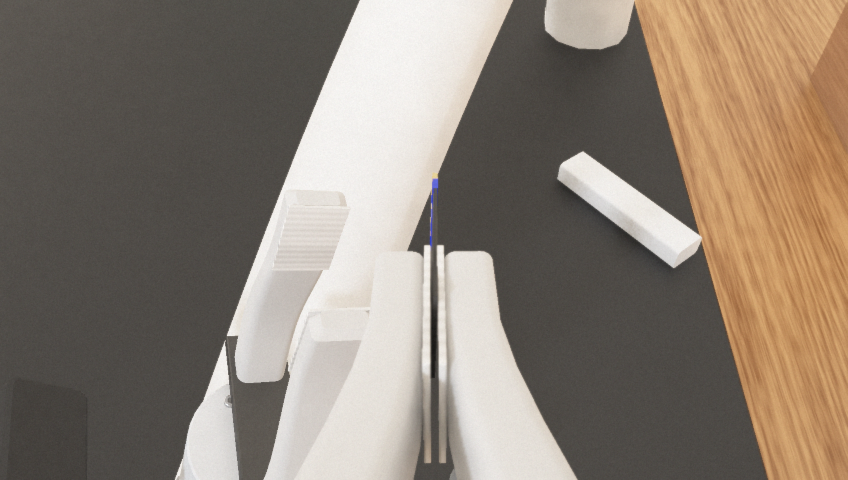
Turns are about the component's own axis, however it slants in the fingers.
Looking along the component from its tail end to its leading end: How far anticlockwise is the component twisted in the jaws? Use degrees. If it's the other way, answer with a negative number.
-2
